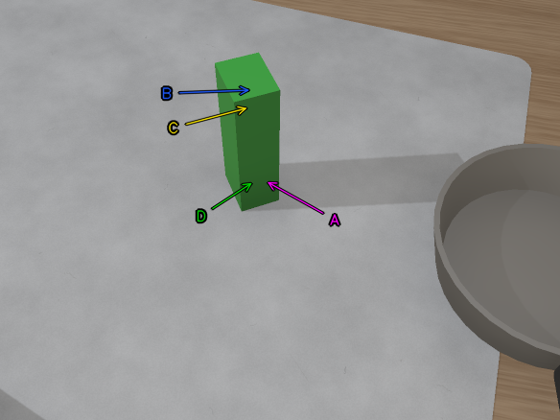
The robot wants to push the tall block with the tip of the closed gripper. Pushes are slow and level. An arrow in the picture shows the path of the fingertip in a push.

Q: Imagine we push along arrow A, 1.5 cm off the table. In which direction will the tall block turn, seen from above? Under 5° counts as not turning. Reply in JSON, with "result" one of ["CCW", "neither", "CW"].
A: {"result": "neither"}
